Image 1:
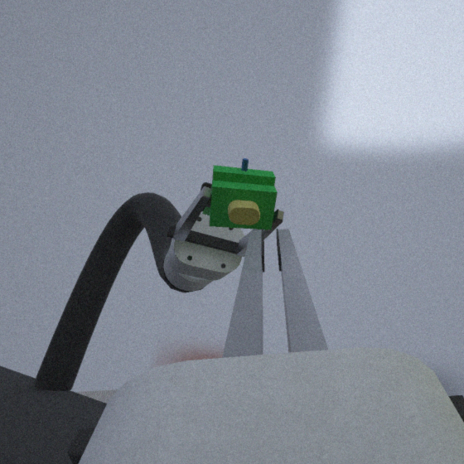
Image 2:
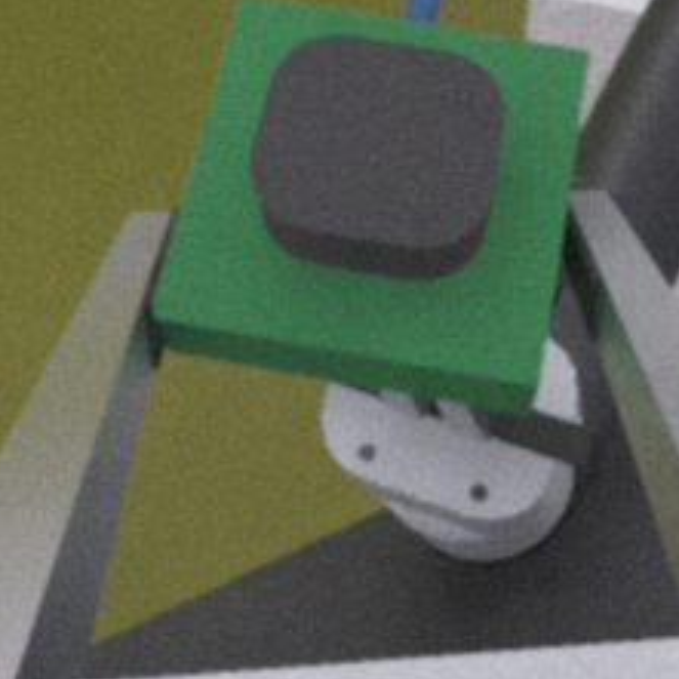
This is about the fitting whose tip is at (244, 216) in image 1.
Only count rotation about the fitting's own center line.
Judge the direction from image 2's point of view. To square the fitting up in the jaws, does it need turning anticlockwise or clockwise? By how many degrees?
anticlockwise, 14 degrees
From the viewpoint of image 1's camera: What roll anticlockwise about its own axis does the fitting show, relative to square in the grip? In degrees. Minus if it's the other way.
14
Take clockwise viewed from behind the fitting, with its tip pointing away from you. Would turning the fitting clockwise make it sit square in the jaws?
no
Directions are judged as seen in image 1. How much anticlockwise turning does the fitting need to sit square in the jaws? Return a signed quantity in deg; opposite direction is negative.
-14
